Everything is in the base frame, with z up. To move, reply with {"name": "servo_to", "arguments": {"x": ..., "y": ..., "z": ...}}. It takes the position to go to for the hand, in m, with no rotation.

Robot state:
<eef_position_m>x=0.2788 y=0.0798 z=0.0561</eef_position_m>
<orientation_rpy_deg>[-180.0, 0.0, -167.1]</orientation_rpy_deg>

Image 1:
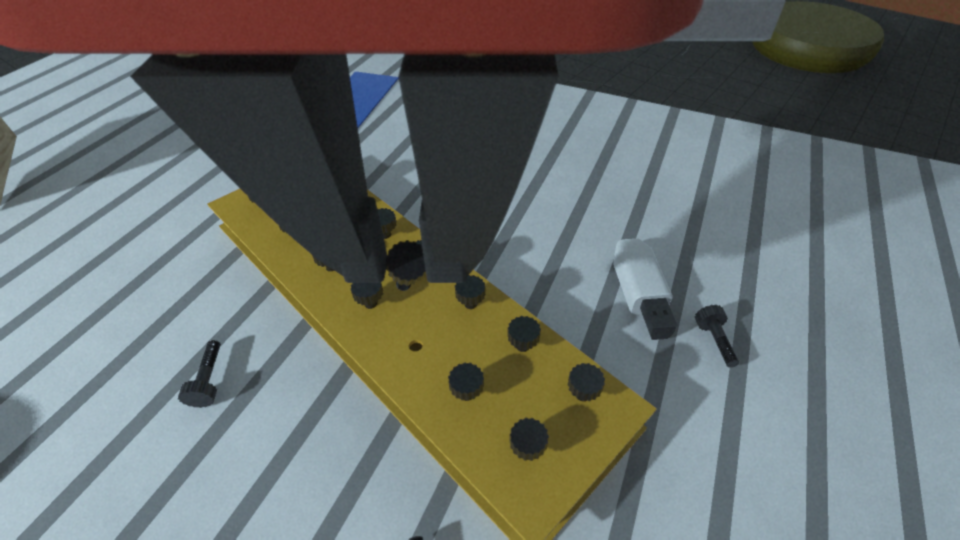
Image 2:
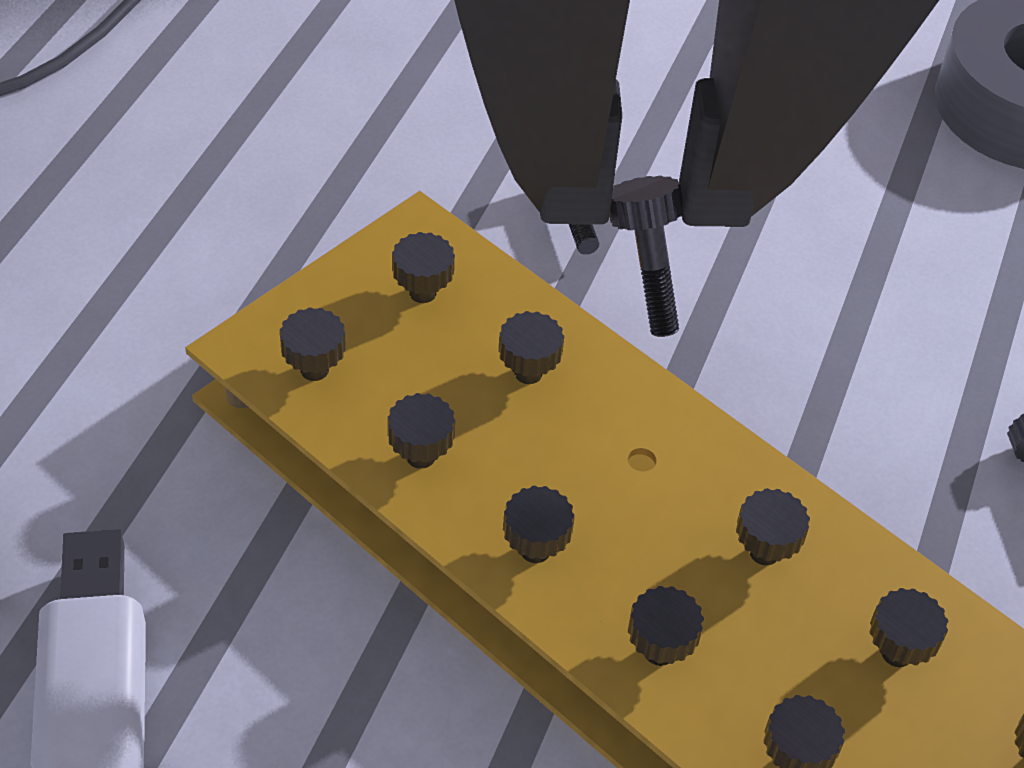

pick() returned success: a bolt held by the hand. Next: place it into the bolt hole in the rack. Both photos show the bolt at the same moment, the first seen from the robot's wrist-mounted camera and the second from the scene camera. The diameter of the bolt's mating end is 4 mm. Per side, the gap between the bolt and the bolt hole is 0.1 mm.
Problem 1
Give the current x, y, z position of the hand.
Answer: x=0.2788 y=0.0798 z=0.0561
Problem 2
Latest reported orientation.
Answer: [-180.0, 0.0, -167.1]
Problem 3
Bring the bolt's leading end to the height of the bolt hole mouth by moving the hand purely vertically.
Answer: {"name": "servo_to", "arguments": {"x": 0.2788, "y": 0.0798, "z": 0.0278}}
